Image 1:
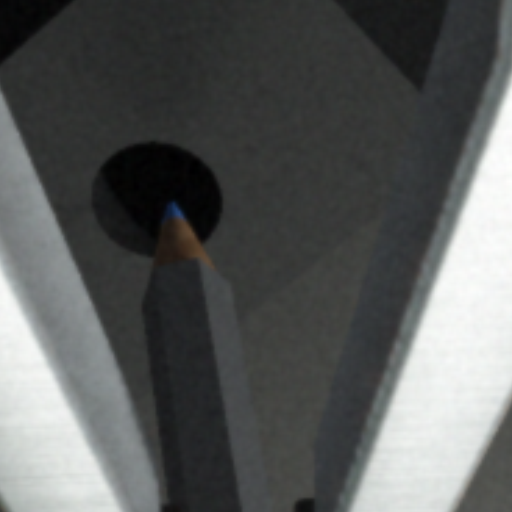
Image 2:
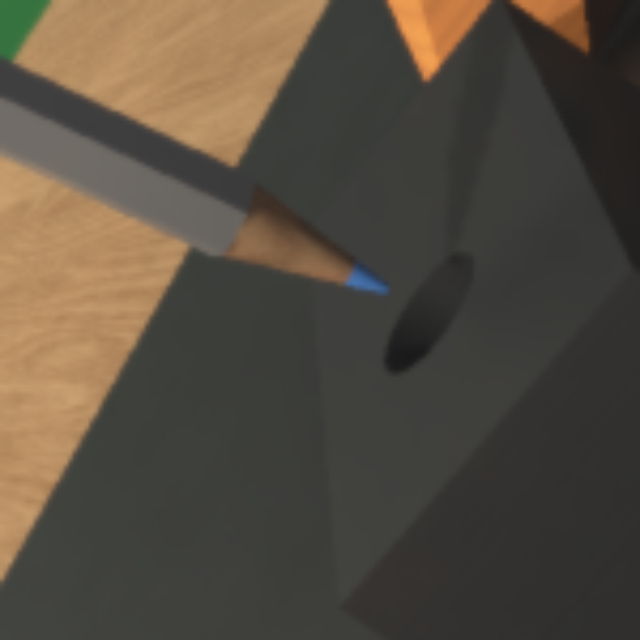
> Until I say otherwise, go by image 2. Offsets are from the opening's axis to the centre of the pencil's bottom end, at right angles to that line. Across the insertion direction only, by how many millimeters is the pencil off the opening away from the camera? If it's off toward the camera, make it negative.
-3.3 mm
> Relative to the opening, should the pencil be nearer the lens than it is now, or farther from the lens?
Farther
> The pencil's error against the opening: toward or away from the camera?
Toward
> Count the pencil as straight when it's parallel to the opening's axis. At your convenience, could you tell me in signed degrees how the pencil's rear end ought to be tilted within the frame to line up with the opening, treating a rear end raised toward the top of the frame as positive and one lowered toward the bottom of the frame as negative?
+9°
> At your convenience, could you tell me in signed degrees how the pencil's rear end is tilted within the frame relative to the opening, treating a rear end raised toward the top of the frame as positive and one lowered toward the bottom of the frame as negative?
-9°
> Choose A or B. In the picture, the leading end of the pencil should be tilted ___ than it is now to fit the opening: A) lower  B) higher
A
